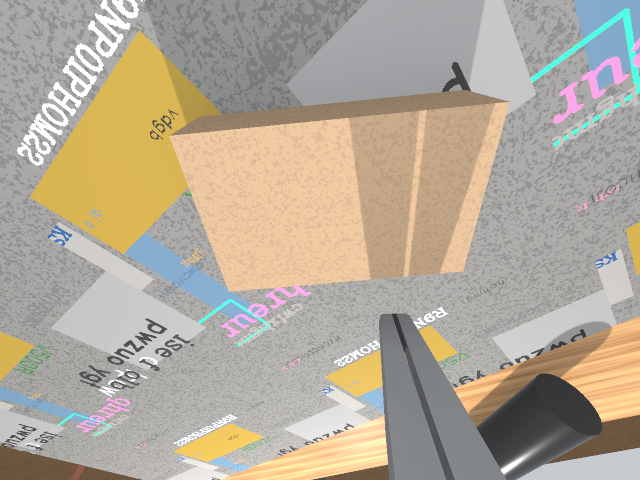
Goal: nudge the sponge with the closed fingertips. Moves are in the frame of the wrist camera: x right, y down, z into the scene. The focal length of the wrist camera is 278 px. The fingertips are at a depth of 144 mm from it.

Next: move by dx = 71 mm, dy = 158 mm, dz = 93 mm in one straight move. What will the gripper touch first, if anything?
Nothing

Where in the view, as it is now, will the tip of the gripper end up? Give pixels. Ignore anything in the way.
[448, 472]

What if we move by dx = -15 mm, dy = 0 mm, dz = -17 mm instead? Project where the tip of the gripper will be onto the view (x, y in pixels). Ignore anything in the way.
[370, 327]

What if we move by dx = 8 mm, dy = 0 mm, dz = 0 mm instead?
[407, 316]
